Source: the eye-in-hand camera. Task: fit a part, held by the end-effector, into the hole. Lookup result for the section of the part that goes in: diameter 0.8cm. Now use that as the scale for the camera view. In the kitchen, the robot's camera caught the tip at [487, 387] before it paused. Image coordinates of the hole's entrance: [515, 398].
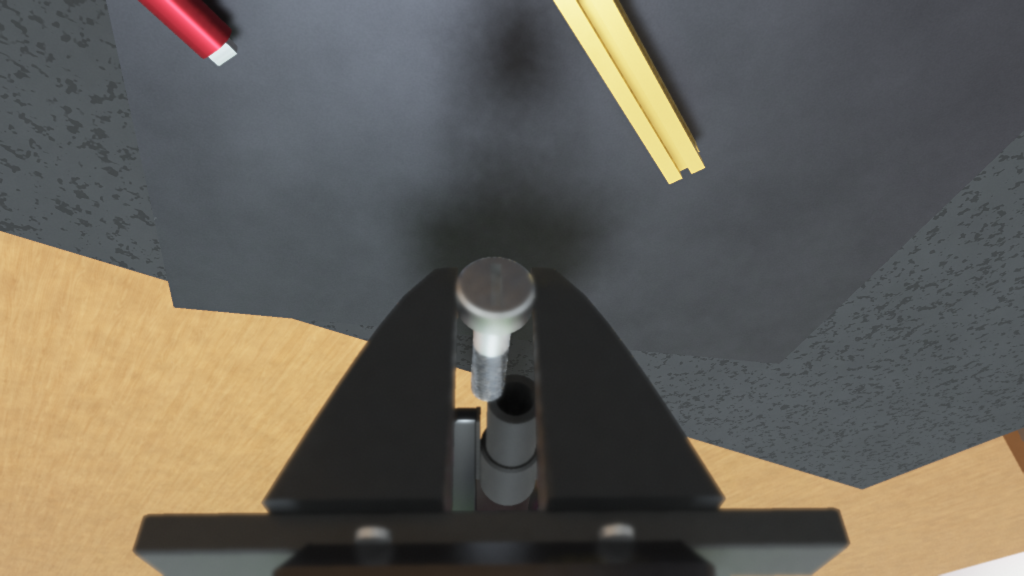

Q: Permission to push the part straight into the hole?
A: No. Move the part 6.7 mm right and 1.4 mm toward the camera. Then push it straight in.
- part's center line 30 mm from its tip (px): [493, 312]
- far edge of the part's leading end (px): [488, 373]
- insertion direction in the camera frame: [-0.04, 0.61, 0.79]
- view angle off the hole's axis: 29°
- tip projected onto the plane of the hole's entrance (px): [487, 391]
